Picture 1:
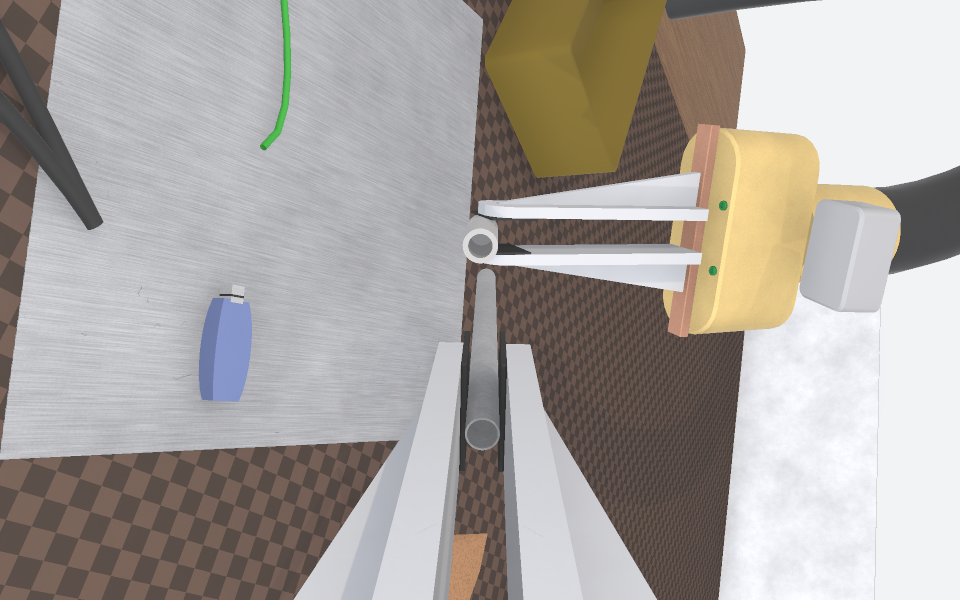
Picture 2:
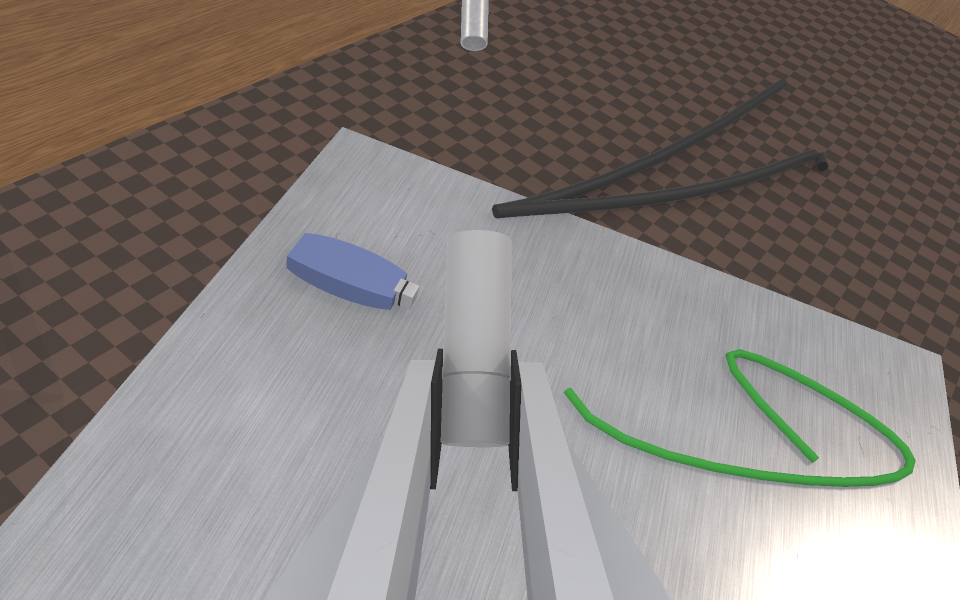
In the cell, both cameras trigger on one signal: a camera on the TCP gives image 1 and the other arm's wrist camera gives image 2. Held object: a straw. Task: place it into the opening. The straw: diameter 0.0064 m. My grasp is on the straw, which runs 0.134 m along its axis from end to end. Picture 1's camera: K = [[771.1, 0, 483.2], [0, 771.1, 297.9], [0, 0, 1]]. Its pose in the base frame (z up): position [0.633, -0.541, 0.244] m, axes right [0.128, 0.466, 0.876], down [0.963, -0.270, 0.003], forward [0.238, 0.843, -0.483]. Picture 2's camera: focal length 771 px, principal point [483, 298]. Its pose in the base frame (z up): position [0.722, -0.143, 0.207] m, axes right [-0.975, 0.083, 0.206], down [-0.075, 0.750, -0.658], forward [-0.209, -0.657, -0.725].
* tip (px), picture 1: [486, 277]
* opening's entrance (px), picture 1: [480, 246]
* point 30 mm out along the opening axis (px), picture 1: [478, 260]
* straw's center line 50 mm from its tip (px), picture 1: [485, 314]
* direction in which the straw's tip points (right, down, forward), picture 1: [0.01, -0.24, 0.97]
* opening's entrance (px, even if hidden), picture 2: [479, 241]
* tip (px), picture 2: [474, 43]
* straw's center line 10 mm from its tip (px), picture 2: [475, 6]
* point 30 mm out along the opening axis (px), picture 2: [482, 120]
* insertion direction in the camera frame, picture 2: [-0.02, 0.97, -0.25]
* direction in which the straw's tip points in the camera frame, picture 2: [-0.02, 0.97, -0.25]
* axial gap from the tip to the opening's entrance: 48.6 mm
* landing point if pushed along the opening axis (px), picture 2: [469, 236]
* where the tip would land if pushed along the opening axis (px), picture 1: [487, 252]
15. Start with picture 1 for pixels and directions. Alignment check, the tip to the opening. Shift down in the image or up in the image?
up
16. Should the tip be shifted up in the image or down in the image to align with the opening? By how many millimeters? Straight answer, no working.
up, 2.6 mm
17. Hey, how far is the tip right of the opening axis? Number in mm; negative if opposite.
3.0
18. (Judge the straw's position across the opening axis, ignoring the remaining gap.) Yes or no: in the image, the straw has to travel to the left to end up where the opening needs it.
Yes
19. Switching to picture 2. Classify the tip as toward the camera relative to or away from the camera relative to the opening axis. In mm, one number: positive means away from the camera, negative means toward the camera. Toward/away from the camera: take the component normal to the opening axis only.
-3.2
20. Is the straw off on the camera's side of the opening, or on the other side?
the camera's side
